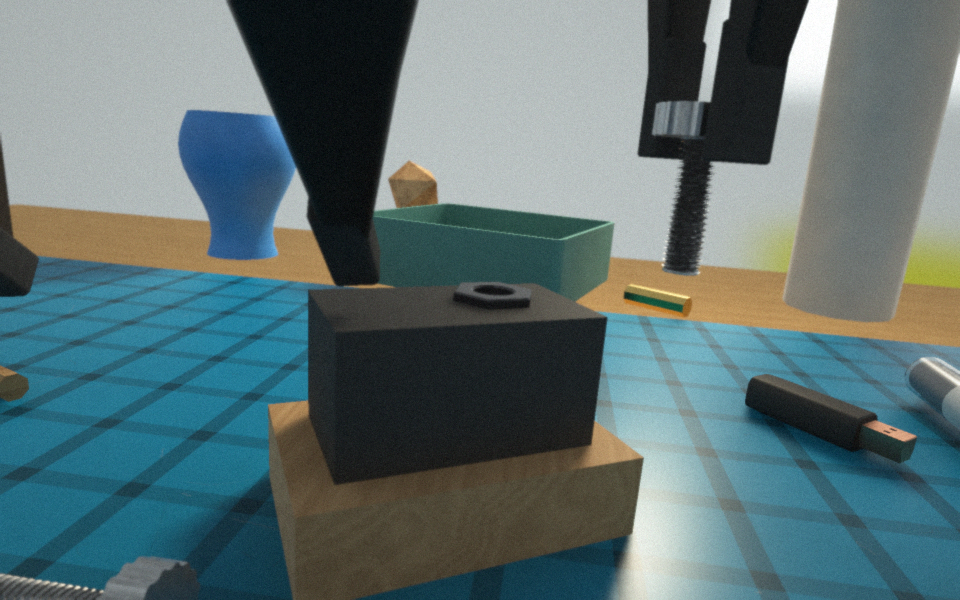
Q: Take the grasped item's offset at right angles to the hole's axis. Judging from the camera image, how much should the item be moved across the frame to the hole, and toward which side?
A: 39.7 mm toward the left

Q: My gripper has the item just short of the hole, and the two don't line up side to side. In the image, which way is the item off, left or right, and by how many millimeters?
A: Right, 39.7 mm

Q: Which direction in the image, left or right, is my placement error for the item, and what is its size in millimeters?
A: Right, 39.7 mm
